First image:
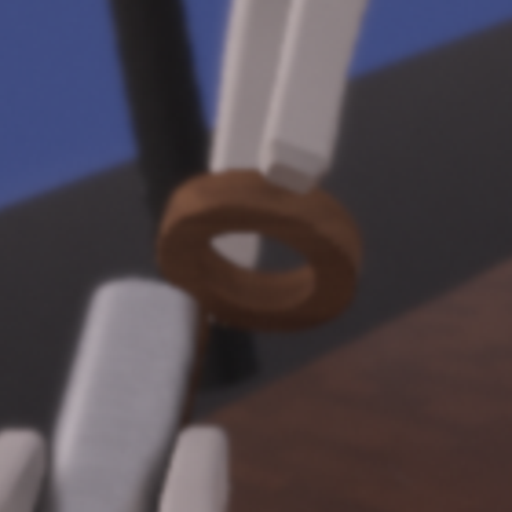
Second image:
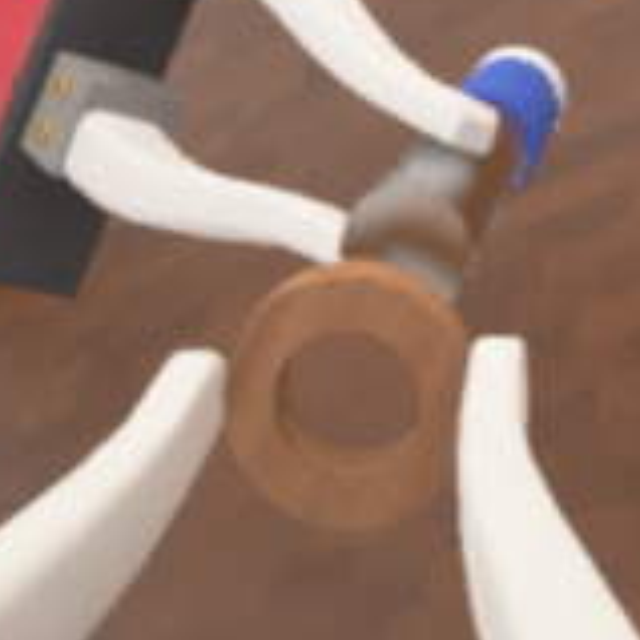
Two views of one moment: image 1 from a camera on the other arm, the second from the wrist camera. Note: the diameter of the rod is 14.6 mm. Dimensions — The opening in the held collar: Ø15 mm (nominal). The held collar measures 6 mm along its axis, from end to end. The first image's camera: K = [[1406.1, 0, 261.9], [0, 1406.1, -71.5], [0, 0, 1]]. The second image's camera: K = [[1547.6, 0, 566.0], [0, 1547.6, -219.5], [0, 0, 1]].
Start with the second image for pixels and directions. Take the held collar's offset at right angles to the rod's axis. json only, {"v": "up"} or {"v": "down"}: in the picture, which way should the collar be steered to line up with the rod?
{"v": "up"}

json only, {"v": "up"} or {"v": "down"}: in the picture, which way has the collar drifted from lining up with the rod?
{"v": "down"}

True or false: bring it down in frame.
False

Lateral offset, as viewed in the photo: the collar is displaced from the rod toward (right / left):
Left

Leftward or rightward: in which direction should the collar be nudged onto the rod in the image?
Rightward

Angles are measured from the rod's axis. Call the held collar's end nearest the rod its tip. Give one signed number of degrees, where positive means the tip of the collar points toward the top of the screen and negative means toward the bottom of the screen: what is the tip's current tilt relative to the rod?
2

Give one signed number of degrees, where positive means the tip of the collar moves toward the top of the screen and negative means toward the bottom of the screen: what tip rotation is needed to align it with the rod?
-2

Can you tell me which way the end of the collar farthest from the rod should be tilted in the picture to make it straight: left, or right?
Left

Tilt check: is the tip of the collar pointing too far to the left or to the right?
left

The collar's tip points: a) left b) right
a
